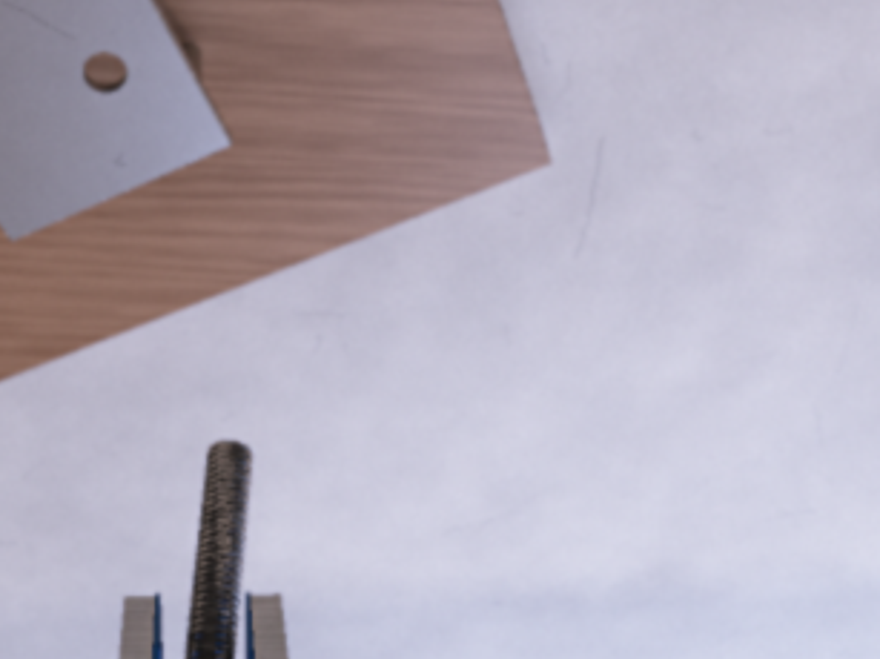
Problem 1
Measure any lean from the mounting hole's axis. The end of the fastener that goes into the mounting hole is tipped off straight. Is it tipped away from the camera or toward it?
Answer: toward
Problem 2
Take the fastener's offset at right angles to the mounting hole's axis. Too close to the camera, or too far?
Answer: Too close.
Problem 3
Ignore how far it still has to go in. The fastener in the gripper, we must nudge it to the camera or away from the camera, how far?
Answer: Away from the camera, 1.3 mm.
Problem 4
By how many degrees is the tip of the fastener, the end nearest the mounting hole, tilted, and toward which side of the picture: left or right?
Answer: 6° to the right
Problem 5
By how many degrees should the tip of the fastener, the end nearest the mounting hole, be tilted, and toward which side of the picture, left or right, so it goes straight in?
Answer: 6° to the left
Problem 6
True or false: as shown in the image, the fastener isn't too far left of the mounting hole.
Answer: True
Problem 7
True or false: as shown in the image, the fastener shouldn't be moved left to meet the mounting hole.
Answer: False
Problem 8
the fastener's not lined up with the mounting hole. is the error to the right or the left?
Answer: to the right
